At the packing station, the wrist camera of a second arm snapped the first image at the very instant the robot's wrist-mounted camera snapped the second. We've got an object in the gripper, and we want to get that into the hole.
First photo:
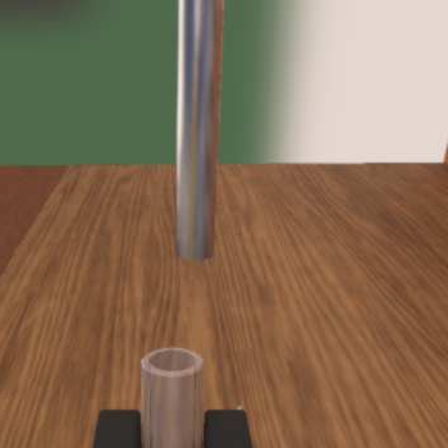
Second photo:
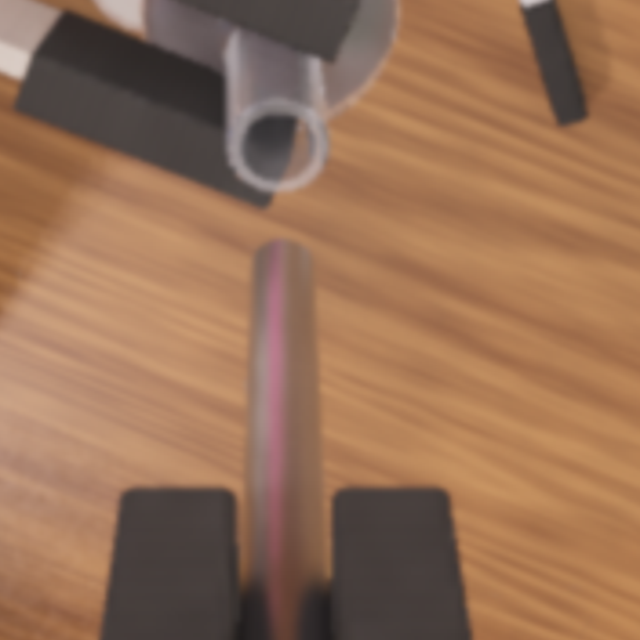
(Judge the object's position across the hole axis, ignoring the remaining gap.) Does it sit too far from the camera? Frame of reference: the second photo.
Yes.

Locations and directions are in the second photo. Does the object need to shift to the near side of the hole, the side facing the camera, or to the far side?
near

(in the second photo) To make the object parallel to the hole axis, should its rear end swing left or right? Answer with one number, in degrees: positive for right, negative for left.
+1

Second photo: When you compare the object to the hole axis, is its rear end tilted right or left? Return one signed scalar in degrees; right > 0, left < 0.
-1

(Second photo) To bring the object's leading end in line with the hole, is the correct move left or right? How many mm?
0.3 mm right
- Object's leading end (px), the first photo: (194, 254)
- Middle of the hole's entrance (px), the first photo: (172, 360)
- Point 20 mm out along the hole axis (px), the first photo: (172, 266)
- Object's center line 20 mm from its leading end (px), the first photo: (197, 147)
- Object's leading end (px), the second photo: (282, 267)
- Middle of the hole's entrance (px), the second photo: (278, 148)
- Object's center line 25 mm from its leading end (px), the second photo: (283, 393)
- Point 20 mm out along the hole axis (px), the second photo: (283, 224)
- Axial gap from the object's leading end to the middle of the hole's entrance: 22.0 mm
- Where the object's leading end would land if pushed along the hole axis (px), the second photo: (277, 180)
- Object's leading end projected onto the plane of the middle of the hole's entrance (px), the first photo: (193, 356)

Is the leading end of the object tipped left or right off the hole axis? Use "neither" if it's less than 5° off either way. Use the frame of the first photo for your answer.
neither
